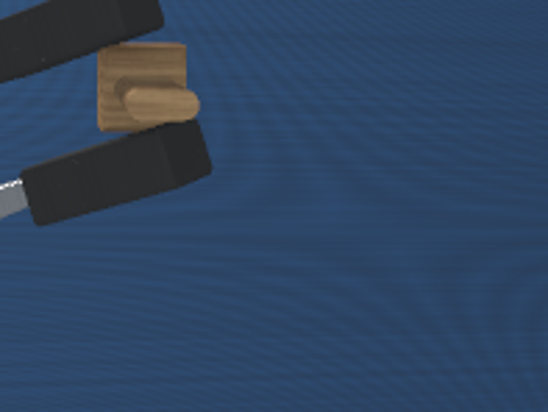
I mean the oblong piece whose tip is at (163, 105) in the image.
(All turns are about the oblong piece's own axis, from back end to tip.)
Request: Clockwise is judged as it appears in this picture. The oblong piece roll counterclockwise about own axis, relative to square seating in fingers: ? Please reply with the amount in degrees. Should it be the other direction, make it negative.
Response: -18
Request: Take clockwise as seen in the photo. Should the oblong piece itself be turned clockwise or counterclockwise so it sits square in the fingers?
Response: Counterclockwise
